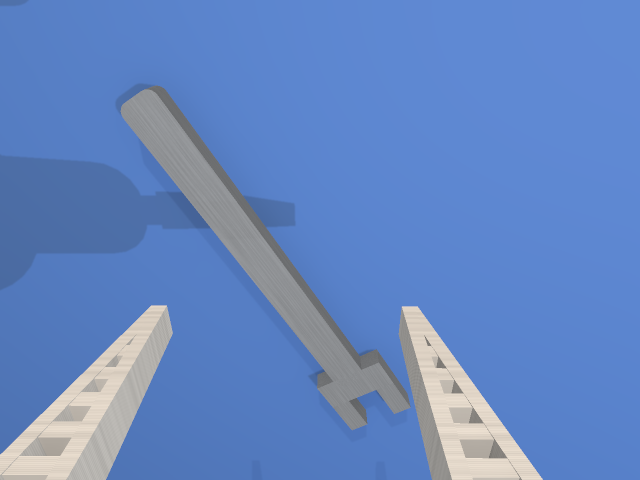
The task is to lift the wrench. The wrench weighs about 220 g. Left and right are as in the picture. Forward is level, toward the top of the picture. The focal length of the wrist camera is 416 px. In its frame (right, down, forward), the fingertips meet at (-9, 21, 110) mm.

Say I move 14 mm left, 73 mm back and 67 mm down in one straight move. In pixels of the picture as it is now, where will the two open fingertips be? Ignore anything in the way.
(212, 350) and (336, 351)

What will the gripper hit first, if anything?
The wrench
